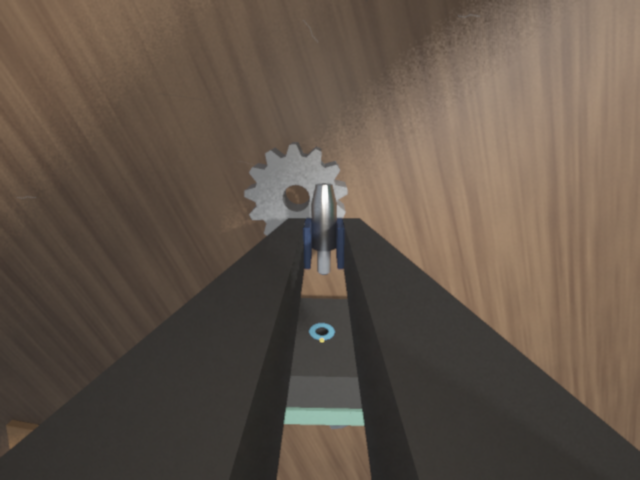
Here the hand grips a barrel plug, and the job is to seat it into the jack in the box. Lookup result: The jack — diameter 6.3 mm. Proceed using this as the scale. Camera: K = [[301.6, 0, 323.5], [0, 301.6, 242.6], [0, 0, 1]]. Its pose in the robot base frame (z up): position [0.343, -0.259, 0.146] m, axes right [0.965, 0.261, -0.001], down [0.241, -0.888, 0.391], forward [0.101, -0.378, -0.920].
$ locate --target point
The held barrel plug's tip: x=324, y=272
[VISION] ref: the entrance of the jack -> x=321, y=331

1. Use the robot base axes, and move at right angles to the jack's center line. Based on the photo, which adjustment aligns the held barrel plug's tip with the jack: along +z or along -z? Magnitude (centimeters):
0.31 cm -z
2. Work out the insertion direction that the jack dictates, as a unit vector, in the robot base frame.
[0.23, -0.97, 0.00]
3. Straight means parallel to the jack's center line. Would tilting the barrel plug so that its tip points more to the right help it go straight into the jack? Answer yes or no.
no
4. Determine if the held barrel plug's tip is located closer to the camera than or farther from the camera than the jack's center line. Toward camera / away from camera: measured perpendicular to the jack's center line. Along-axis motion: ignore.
Closer
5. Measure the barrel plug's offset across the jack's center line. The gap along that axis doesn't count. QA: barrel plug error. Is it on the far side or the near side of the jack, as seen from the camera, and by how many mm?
Near side, 3.1 mm
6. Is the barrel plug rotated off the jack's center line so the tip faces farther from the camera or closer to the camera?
Closer
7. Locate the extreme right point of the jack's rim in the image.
x=328, y=331
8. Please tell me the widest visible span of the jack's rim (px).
14
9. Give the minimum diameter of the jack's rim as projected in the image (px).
9
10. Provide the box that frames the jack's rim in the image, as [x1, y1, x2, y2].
[315, 326, 328, 336]
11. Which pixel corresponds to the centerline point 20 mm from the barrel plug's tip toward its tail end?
x=324, y=225
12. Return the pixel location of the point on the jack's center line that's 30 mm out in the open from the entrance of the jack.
x=323, y=273
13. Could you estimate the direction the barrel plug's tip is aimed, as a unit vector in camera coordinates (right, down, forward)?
[0.00, 0.95, 0.33]
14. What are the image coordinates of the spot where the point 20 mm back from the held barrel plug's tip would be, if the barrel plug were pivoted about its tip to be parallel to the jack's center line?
x=325, y=226
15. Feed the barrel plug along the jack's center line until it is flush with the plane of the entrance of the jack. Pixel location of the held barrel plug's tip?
x=322, y=336
